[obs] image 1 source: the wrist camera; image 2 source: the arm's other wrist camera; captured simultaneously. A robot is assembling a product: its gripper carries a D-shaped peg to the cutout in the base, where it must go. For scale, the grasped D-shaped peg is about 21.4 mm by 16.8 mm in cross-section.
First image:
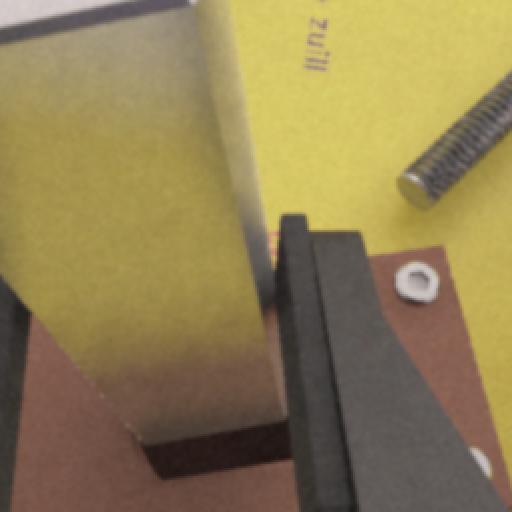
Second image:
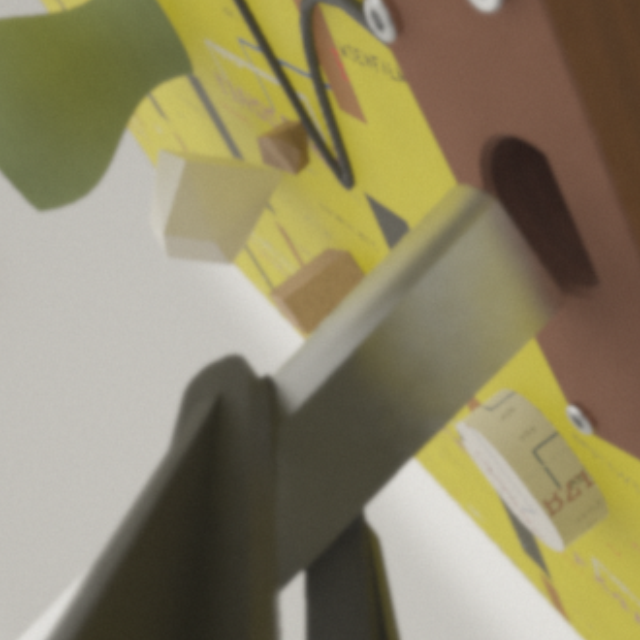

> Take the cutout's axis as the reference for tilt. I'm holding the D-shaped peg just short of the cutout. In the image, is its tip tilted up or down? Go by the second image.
Up
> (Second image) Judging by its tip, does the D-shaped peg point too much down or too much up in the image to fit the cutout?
up
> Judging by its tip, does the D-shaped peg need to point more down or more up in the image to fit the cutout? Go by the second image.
down
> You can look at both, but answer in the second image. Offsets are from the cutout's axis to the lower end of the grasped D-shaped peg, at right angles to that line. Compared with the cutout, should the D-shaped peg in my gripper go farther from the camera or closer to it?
It should go closer to the camera.
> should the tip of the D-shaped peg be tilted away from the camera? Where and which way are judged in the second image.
yes
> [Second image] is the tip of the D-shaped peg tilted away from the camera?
no
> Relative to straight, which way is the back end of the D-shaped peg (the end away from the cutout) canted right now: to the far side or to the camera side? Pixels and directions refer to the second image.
Far side
